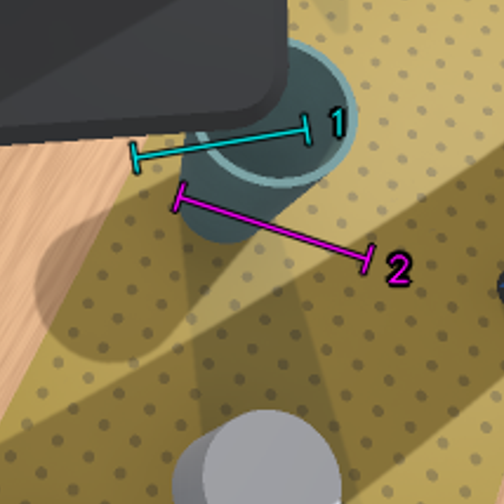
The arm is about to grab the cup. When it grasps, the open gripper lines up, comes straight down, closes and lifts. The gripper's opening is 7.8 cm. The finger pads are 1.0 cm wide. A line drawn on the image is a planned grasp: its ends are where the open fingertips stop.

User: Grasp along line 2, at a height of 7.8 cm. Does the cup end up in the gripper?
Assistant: No.
